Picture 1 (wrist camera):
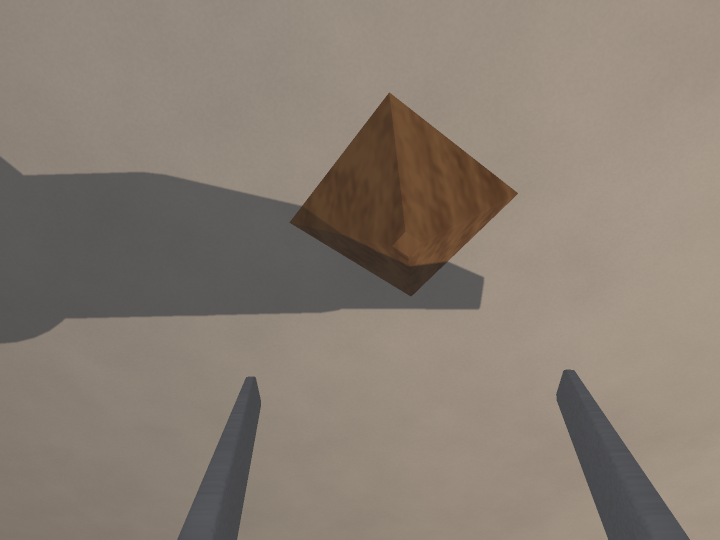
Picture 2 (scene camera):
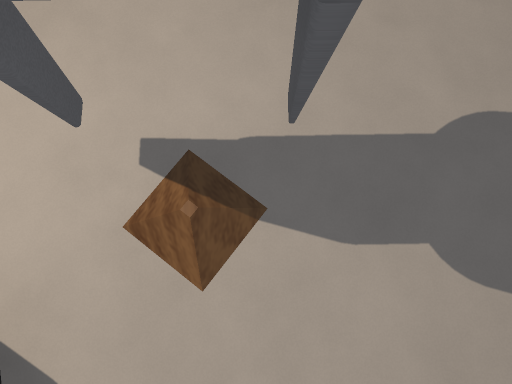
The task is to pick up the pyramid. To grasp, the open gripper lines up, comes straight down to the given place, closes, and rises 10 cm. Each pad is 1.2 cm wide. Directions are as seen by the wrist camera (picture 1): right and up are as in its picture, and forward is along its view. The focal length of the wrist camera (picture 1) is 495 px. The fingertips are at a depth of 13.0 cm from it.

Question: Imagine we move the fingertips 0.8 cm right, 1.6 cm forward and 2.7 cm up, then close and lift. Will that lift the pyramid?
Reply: No

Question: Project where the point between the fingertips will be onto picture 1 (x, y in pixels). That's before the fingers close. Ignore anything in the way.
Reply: [431, 280]
